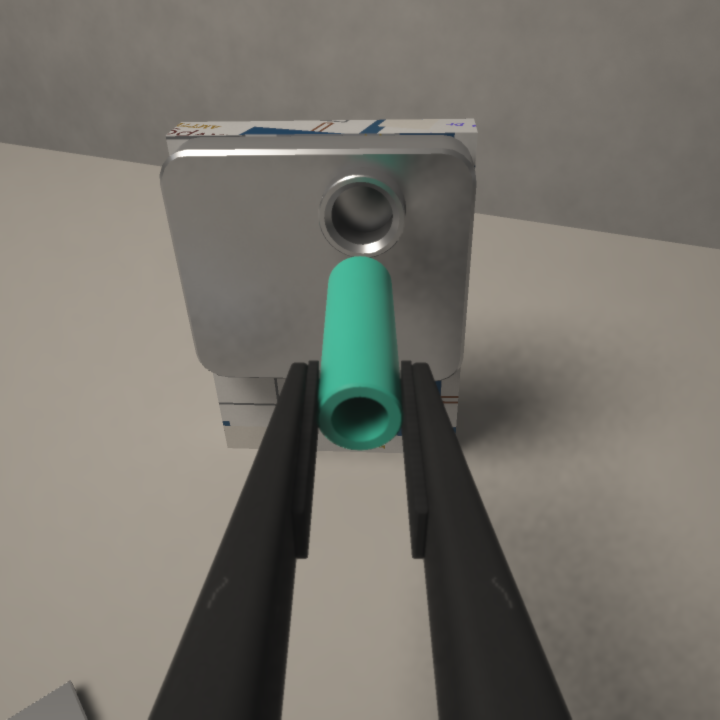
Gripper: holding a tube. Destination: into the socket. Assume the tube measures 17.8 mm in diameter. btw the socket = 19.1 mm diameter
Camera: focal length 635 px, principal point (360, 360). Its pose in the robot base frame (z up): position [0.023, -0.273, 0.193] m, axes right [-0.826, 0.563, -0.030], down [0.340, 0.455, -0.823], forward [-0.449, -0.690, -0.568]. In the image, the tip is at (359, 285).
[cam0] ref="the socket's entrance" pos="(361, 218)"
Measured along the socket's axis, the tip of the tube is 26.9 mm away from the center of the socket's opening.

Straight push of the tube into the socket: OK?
No. Swing the tube's back end 4° left, pivoting on its tip. Move the tube 2.9 mm left and 8.3 mm toward the camera. Then guide it straight in.
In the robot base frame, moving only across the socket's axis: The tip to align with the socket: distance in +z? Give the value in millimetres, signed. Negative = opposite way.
8.7
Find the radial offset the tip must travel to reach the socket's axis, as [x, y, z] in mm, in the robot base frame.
[1.0, -0.8, 8.7]
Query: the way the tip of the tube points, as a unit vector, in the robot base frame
[-0.56, -0.83, -0.01]
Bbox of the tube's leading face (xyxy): [328, 256, 391, 312]
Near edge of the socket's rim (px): (366, 189)
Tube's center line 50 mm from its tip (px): (359, 394)
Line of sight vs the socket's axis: 23°
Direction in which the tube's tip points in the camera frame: [0.00, -0.56, 0.83]
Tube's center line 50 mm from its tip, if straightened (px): (342, 395)
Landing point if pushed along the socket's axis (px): (366, 244)
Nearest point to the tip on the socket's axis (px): (354, 257)
